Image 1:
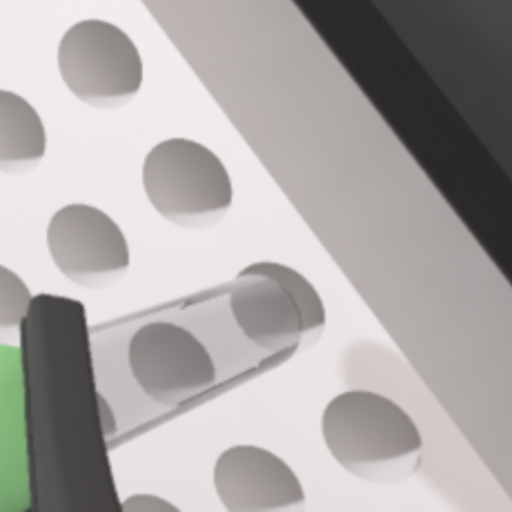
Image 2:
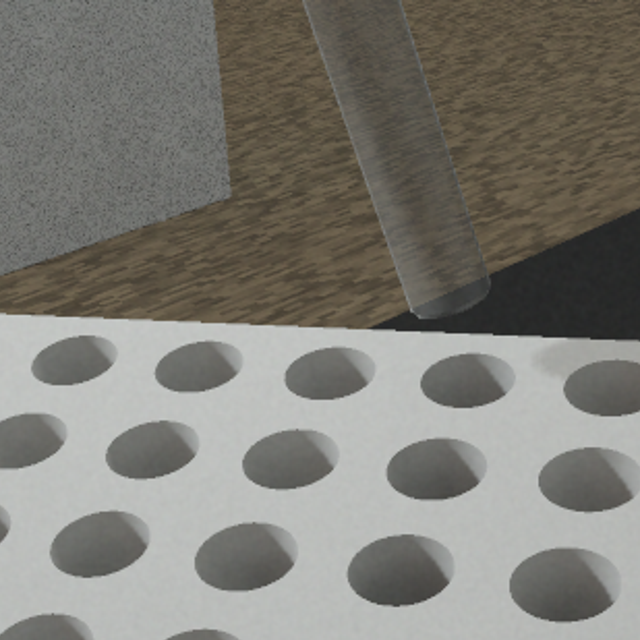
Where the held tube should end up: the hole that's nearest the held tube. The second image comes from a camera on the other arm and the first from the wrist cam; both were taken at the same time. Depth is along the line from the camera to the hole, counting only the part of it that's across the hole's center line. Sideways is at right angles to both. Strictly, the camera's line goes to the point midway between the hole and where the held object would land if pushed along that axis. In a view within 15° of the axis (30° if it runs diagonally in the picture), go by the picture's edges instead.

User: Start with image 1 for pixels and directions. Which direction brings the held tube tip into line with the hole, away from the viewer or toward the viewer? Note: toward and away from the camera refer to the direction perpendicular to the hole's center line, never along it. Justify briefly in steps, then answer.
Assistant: Image 1: tip at (260, 320), hole at (276, 308)
Image 2: tip at (452, 301), hole at (467, 380)
Let g be the gap along the axis, d the offset away from image 1's camera, and s the offset to the right in image 1
s ≈ -0.9 mm
In image 1 it looks 2.8 mm out along the axis: 0.55 g + 0.83 d = 2.8
In image 2 it looks 12.2 mm out along the axis: 0.82 g - 0.56 d + 0.07 s = 12.2
Solving: g = 11.9 mm, d = -4.5 mm
Answer: away

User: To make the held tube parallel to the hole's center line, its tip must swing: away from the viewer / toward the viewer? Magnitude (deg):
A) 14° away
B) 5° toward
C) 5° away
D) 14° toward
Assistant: D

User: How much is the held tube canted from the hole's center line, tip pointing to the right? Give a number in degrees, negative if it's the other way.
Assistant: +12
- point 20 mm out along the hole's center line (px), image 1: (232, 373)
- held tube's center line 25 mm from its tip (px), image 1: (189, 349)
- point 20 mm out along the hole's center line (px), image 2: (459, 269)
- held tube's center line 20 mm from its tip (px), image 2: (411, 179)
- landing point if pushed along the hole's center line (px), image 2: (457, 365)
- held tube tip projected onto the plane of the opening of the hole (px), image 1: (285, 283)

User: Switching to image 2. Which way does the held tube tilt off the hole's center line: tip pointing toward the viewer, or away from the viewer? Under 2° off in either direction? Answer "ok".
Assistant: toward
